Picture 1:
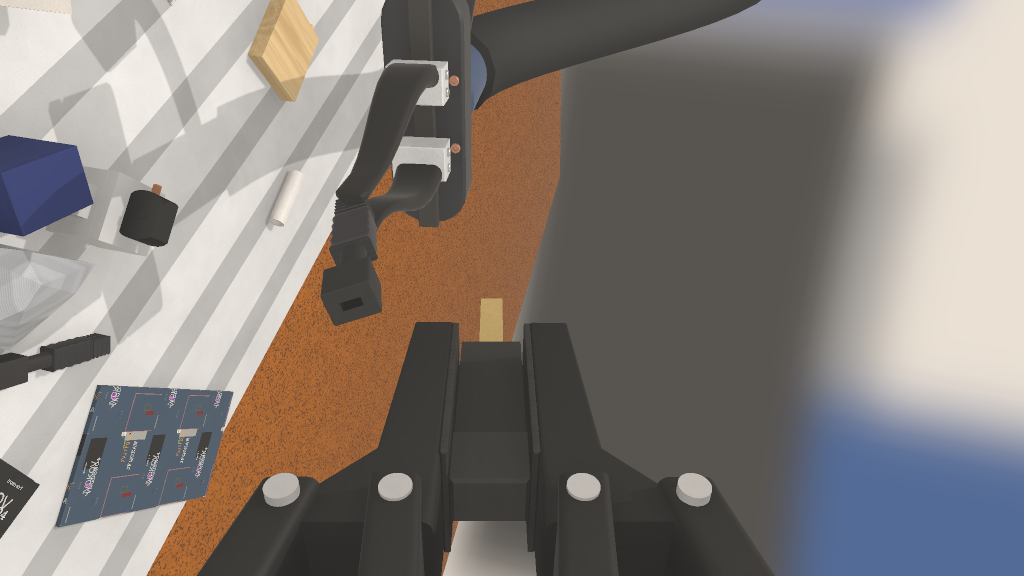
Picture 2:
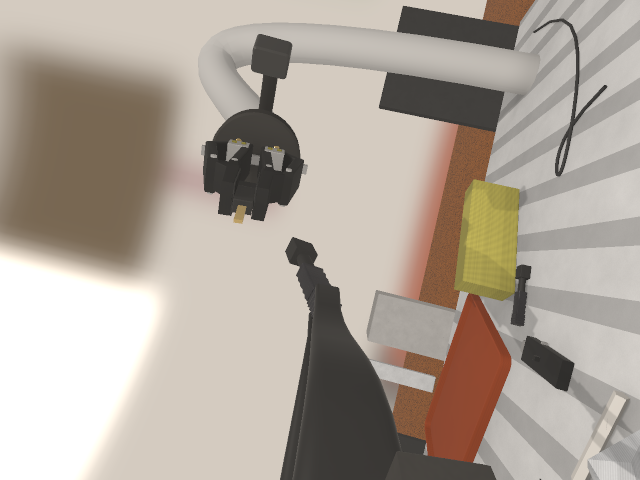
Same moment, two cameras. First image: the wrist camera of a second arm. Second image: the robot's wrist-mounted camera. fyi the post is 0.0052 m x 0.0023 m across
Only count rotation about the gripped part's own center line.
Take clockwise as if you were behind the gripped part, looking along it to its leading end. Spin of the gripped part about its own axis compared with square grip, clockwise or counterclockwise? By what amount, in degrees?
clockwise, 15°

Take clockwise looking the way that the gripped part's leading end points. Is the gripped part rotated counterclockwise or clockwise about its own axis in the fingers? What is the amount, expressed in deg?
clockwise, 15°

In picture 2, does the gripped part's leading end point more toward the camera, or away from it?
away

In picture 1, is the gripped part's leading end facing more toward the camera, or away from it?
toward
